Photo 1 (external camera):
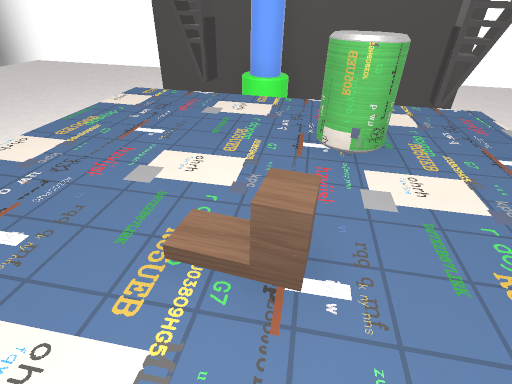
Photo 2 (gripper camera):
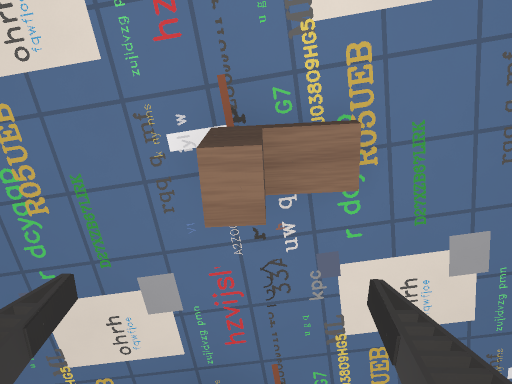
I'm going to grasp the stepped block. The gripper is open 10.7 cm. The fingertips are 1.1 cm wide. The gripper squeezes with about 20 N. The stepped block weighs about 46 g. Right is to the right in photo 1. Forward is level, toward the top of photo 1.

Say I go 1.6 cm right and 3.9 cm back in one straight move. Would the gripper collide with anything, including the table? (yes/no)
no
